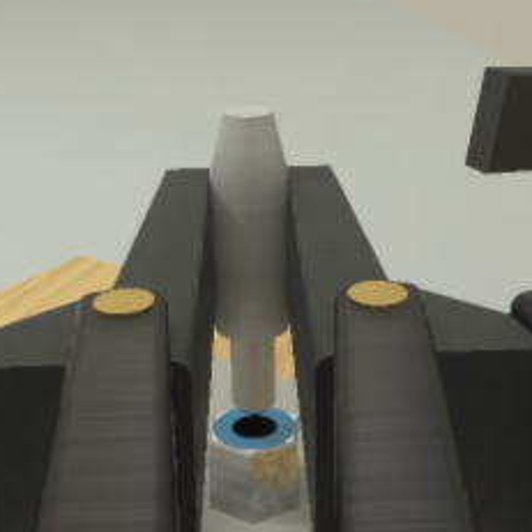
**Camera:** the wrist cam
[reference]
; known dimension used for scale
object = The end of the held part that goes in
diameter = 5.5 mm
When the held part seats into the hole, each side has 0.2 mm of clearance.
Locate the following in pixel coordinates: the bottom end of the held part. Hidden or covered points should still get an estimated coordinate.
(253,406)

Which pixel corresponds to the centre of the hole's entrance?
(254,427)

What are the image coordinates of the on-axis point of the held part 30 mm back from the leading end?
(248,176)

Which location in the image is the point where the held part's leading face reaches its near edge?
(254,414)

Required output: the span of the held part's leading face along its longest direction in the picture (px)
31 px

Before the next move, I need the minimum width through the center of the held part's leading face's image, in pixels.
16 px

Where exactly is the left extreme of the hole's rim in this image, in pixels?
(231,427)

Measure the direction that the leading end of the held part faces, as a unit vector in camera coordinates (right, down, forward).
[0.01, 0.97, 0.23]

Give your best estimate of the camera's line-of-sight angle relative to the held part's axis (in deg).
60°

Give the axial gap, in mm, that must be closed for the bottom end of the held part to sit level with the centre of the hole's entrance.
4.2 mm

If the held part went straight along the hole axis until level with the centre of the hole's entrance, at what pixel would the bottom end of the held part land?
(254,436)

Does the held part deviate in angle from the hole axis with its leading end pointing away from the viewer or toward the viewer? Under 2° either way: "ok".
ok

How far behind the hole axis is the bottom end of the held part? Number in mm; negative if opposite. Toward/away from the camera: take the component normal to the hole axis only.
-2.3

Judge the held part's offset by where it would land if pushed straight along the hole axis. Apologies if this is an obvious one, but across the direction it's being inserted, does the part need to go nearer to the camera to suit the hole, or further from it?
further
